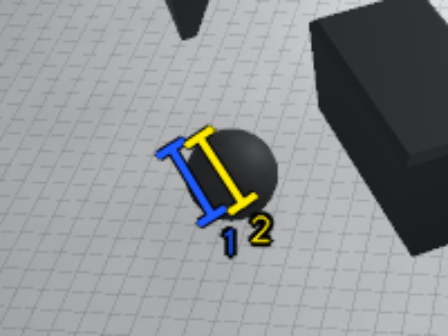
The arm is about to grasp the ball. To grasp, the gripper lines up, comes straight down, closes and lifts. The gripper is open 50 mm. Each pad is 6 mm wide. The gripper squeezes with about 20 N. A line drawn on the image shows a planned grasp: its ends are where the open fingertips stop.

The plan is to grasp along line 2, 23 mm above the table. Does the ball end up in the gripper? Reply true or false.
true
